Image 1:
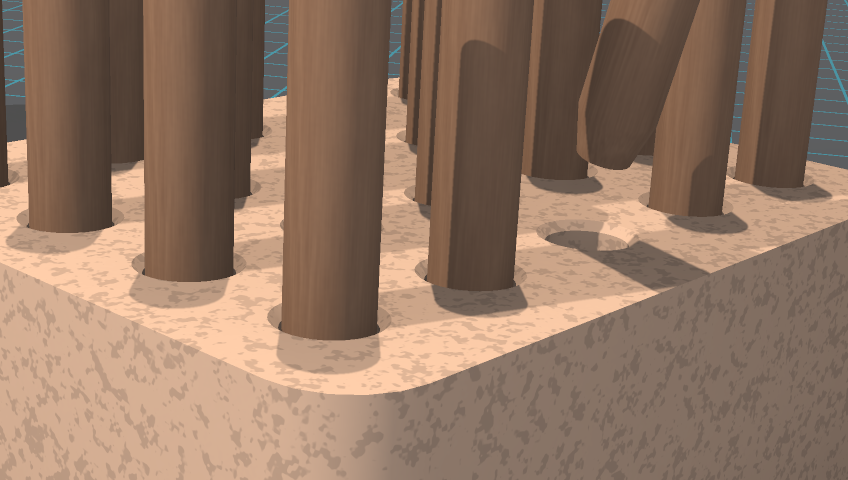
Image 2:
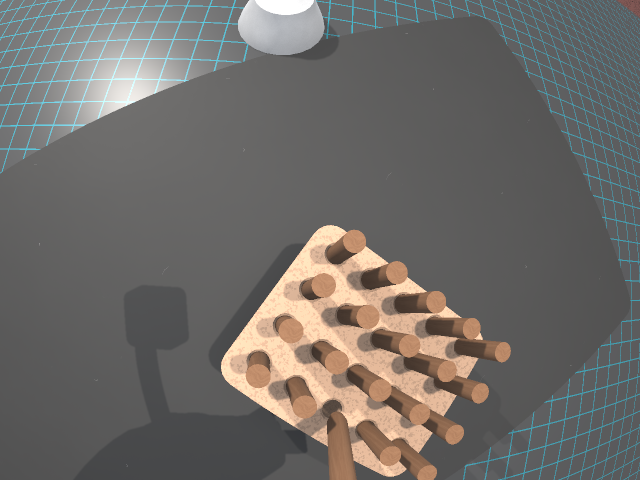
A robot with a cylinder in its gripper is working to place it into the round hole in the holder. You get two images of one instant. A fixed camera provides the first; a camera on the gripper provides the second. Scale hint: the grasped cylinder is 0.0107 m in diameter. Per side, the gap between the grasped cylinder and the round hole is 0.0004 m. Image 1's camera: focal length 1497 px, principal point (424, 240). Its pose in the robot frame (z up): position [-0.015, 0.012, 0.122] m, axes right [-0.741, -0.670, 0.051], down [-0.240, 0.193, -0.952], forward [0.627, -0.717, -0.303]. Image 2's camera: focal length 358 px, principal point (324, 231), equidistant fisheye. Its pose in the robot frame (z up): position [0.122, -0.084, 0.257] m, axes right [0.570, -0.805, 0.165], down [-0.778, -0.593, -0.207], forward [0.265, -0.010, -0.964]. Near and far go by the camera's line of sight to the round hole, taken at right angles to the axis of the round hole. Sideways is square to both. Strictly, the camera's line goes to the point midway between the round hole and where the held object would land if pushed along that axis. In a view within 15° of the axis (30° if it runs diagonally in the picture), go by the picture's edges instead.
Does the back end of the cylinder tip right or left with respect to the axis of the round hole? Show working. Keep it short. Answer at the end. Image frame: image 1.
Tip at (603, 156)
20 mm back along its center line: (649, 17)
If it were straight, that would be at (617, 6)
The difference has a component of 32.8 px right
At about 7.88 px/mm, that's 32.8 / 7.88 = 4.2 mm
Its back end leans asin(4.2 / 20) = 12° that way, so its tip points left
Answer: right
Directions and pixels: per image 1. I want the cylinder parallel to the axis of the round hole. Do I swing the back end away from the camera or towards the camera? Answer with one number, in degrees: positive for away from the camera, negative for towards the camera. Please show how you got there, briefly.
If it were straight, the cylinder would be seen about 76° from end-on
It's seen about 68° from end-on
Its back end leans 76 - 68 = 8° towards the camera, so its tip points away from the camera
Answer: 8
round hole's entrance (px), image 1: (587, 234)
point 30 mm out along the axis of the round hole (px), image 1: (607, 13)
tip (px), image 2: (336, 417)
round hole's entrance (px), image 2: (332, 409)
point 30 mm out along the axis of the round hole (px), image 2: (344, 426)
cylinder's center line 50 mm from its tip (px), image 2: (342, 474)
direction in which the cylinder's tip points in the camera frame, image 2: [-0.02, 0.00, 1.00]
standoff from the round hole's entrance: 10.9 mm
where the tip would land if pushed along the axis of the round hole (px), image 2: (332, 411)
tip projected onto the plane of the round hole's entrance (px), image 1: (596, 235)
